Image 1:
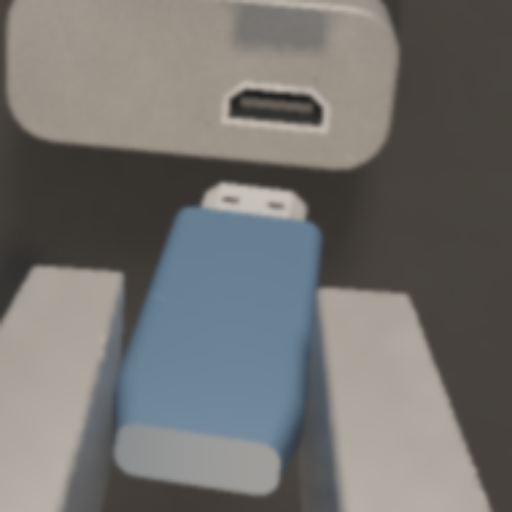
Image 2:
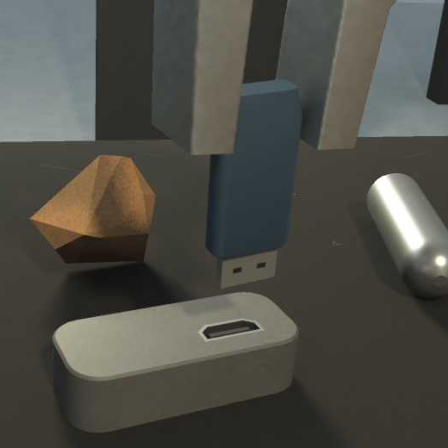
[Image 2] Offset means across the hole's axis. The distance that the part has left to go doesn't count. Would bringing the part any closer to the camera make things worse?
Yes

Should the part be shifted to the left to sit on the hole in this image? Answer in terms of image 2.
Yes

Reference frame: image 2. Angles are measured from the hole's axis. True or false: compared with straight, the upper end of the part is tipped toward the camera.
True

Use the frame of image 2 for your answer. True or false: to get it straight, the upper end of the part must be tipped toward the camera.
False
